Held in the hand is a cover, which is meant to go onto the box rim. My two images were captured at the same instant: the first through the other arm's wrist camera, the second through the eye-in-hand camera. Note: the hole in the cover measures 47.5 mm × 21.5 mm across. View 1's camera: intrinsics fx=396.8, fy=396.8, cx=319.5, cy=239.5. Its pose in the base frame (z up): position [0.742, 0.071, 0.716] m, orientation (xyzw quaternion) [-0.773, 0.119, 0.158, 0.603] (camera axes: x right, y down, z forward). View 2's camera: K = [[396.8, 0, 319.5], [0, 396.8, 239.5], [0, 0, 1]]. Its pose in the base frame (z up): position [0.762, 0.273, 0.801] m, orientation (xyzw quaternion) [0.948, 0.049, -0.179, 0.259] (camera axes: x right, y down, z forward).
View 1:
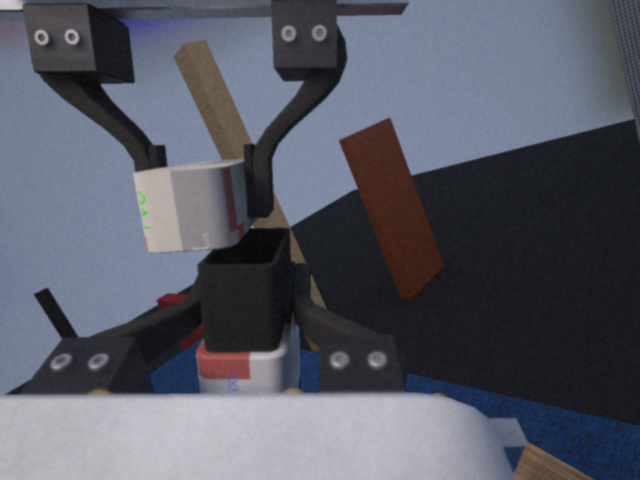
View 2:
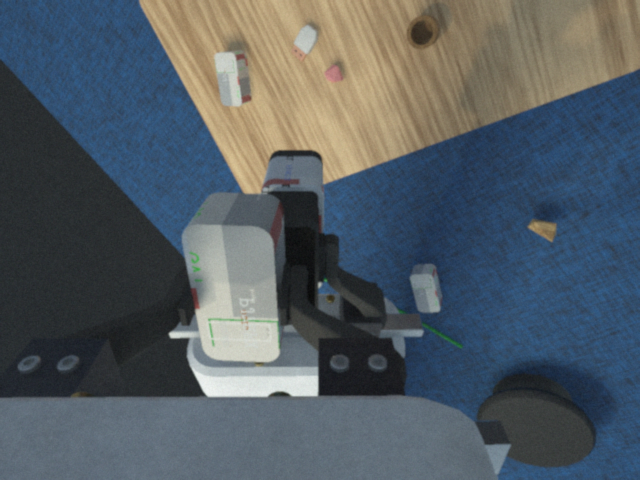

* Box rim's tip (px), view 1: (251, 244)
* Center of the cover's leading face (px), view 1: (213, 230)
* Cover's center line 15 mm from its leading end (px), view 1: (206, 184)
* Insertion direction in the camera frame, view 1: [0.01, 0.97, 0.25]
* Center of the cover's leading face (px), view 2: (249, 261)
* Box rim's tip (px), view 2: (290, 276)
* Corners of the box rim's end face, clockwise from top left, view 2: (257, 219), (319, 219), (318, 324), (265, 325)
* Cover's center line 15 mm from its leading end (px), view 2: (239, 287)
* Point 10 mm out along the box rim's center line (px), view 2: (289, 293)
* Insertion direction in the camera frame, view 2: [-0.01, -0.51, 0.86]
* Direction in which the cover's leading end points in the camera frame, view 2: [0.05, -0.51, 0.86]
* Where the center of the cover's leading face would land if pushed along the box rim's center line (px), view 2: (250, 257)
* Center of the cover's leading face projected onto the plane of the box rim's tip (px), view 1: (213, 237)
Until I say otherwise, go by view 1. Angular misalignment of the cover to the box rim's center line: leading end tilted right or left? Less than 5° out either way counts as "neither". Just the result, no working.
neither
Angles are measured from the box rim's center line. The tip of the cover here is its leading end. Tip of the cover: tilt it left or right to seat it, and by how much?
Left by 3.4°
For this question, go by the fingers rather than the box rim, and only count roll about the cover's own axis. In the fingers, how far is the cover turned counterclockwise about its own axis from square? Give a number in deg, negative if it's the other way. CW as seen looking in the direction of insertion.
0.0
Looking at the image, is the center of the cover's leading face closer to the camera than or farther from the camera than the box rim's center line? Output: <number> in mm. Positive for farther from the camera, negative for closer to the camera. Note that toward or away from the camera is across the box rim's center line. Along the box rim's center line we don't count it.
12
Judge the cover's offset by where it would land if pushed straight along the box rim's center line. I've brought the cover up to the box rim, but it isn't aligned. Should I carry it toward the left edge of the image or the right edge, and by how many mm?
The right edge, 11 mm
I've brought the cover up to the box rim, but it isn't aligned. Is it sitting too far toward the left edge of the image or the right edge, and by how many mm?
The left edge, 11 mm
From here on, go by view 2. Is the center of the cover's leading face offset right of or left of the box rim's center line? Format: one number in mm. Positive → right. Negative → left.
-15
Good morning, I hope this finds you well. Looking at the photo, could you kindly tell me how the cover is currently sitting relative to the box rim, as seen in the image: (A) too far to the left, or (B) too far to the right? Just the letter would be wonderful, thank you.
A
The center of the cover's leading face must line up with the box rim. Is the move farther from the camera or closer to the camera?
Farther
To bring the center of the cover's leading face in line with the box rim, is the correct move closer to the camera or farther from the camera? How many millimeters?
6 mm farther
